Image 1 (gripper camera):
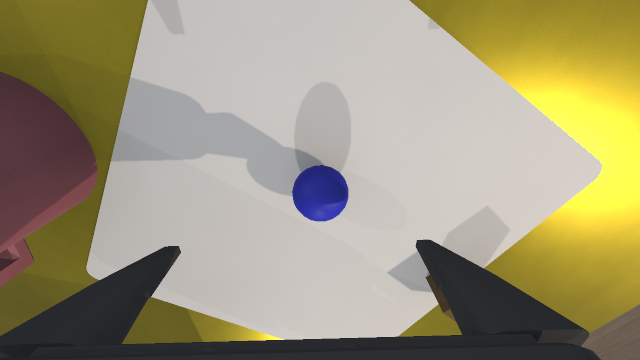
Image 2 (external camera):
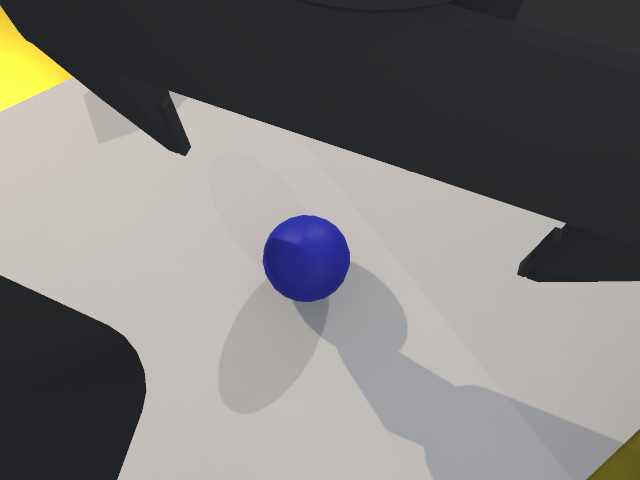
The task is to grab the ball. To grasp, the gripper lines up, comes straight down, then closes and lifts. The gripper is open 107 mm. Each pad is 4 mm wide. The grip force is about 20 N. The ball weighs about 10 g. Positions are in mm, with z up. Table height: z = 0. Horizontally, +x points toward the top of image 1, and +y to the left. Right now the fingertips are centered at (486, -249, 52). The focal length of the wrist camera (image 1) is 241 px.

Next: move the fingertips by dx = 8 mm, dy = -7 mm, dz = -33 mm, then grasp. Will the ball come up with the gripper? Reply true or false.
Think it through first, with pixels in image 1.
Open fingertips: (218, 196) and (408, 191)
Their height above the table: 19 mm
Way in: clear.
The fingers overlap it by 13 mm from their tips.
Width at the pads: 30 mm
Once gripped, the pads press on it about 10° from head-on.
Weight: about 10 g
Center of mass: (320, 193), 2 mm horizontally from the middle of where it's gripped
The pads can hold that.
Answer: true

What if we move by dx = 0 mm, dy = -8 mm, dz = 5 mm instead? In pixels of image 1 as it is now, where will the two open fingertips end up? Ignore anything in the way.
(193, 256) and (438, 249)
